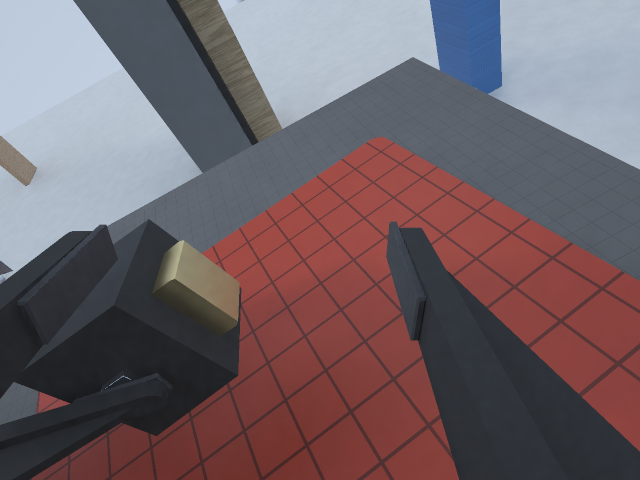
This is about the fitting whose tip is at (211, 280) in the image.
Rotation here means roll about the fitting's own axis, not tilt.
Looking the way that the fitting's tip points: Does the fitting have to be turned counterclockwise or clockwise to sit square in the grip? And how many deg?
7° clockwise
